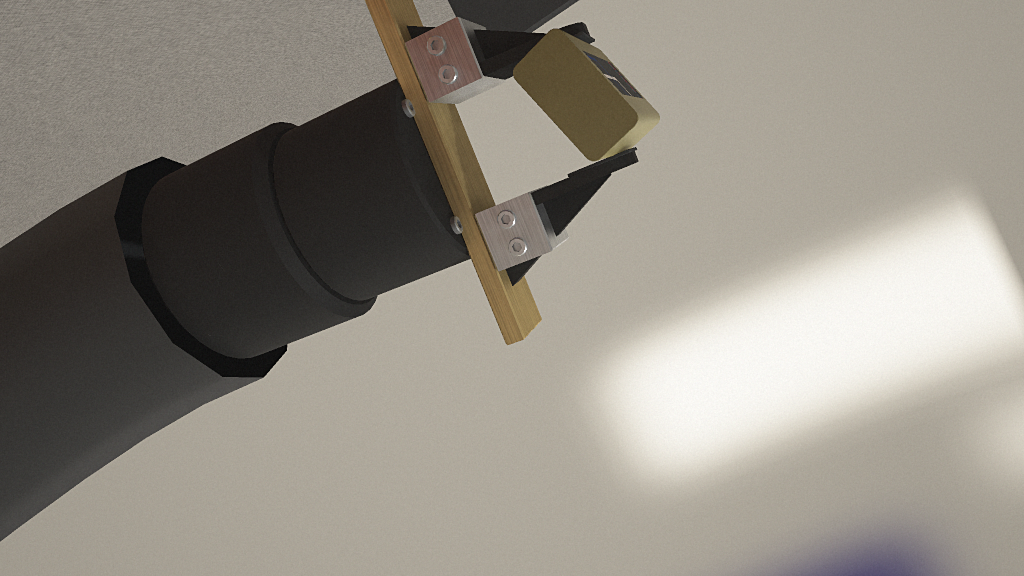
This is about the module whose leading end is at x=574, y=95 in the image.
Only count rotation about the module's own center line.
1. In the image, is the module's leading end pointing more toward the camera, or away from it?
Toward
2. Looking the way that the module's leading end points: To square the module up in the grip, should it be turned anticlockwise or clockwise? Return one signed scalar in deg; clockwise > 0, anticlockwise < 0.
-21
